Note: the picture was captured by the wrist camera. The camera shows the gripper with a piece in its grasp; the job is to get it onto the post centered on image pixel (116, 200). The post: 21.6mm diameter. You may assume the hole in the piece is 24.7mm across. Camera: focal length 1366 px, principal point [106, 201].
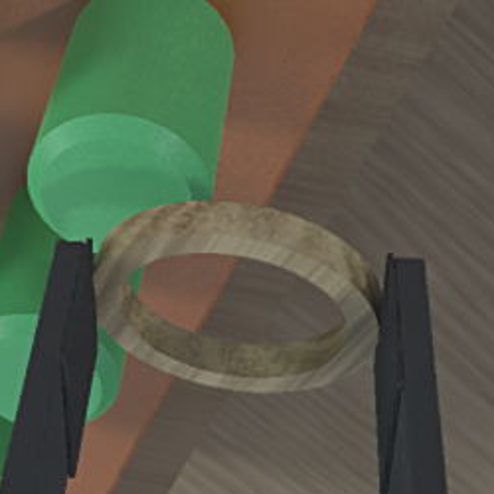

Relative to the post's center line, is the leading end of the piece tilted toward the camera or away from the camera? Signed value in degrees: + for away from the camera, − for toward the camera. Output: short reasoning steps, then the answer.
If it were straight, the piece would be seen about 43° from end-on
It's seen about 58° from end-on
Its rear end leans 58 - 43 = 15° away from the camera, so its leading end points toward the camera
So: -15
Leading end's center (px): [236, 285]
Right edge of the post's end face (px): [191, 214]
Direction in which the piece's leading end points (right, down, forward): [0.20, -0.80, 0.57]
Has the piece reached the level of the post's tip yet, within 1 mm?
No
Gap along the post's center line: 10.0 mm
